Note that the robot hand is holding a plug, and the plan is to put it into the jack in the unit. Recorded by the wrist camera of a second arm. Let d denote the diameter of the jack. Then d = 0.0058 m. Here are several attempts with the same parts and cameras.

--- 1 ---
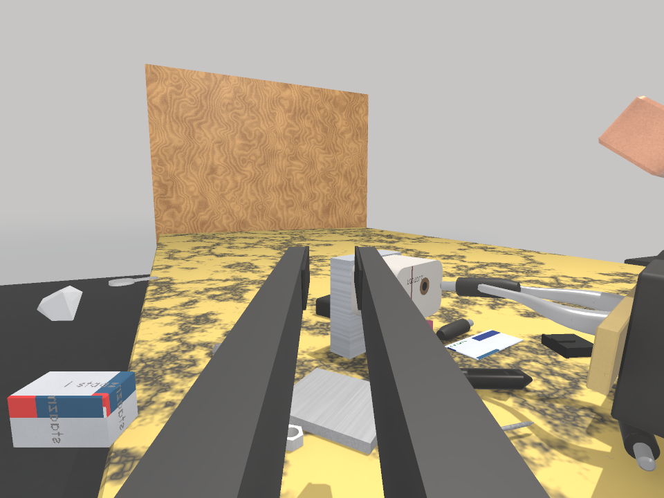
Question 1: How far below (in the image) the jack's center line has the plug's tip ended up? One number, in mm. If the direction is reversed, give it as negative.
-2.2

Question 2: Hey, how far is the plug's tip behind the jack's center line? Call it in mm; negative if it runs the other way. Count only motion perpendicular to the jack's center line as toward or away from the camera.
-1.3
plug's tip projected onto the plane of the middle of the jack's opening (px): (424, 282)
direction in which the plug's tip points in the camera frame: [-0.74, 0.03, 0.68]

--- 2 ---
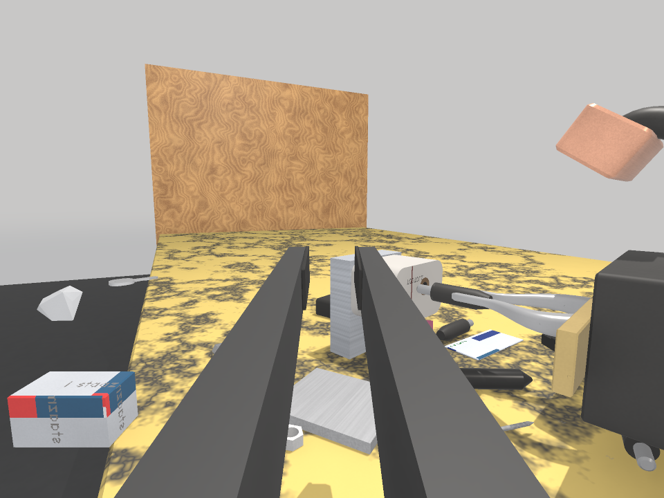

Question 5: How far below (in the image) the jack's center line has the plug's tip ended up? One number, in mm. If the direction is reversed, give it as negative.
2.0

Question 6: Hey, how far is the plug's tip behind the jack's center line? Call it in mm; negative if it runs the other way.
-9.2
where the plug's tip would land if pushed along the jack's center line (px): (416, 288)
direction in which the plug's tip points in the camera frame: [-0.72, -0.09, 0.69]

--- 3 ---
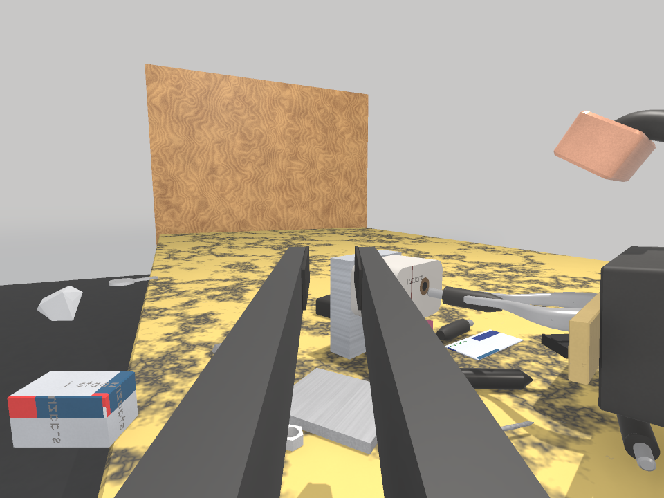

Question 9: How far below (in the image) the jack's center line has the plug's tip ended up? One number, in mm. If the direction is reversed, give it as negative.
3.2

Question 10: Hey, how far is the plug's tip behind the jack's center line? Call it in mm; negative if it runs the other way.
1.0
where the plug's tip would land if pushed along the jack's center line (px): (424, 291)
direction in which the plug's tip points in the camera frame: [-0.76, -0.08, 0.65]

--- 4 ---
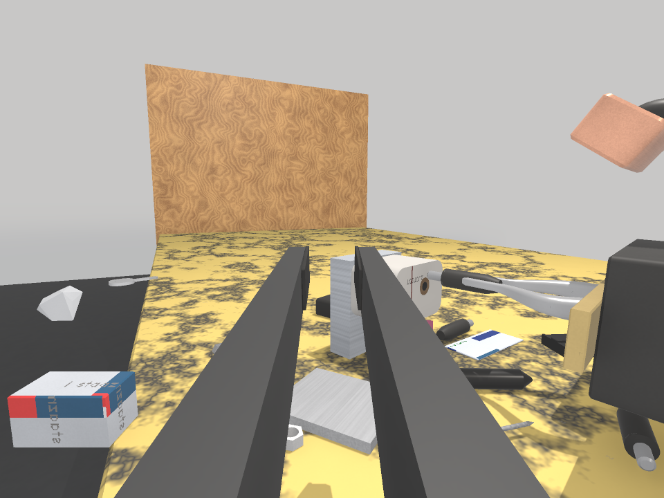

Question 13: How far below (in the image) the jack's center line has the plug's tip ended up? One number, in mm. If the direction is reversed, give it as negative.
-7.5

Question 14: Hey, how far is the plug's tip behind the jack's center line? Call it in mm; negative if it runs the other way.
-1.4
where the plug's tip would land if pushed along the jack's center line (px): (425, 274)
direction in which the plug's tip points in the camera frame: [-0.71, -0.10, 0.70]

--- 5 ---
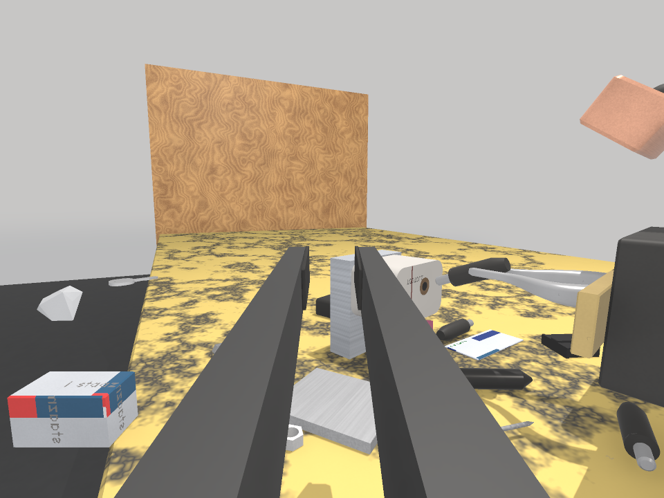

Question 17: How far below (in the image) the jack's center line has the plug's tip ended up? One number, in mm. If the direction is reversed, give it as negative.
-4.4

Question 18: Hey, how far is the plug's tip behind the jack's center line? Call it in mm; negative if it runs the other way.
-1.3
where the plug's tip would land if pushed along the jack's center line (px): (424, 279)
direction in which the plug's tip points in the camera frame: [-0.66, 0.28, 0.70]

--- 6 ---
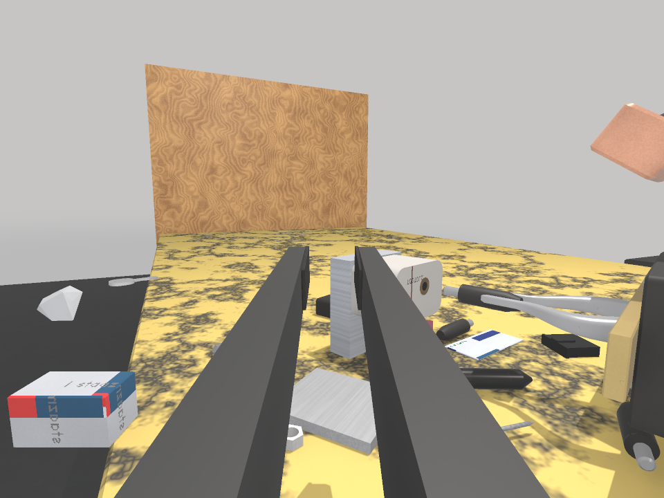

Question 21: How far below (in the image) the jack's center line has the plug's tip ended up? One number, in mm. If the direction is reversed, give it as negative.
0.0

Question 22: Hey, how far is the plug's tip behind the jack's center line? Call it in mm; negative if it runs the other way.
0.0
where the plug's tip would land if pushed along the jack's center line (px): (424, 286)
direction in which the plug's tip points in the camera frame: [-0.71, -0.10, 0.70]

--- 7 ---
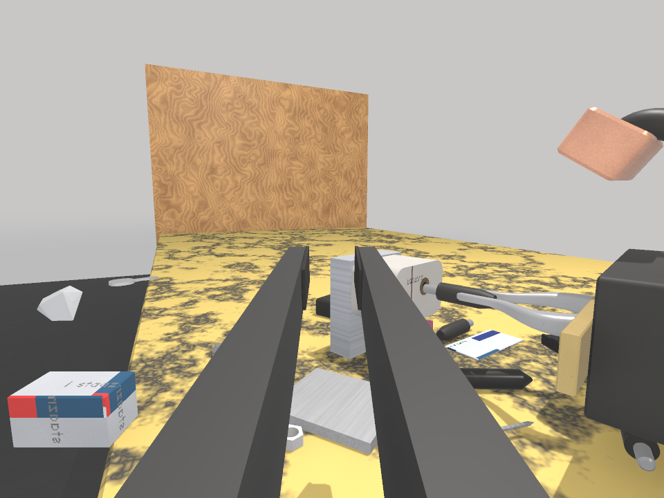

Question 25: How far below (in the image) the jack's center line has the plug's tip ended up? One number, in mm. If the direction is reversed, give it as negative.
1.2

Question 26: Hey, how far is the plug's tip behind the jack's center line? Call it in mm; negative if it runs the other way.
-1.7
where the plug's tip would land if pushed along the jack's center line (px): (422, 287)
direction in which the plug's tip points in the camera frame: [-0.71, -0.10, 0.70]

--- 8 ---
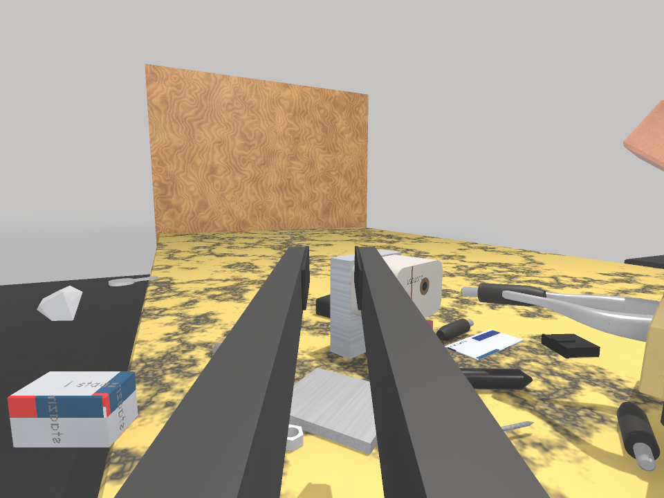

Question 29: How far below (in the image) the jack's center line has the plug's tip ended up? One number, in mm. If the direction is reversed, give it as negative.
-1.2

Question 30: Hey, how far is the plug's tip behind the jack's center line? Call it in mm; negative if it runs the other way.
3.3
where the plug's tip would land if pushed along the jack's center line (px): (427, 284)
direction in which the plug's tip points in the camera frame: [-0.73, 0.01, 0.68]
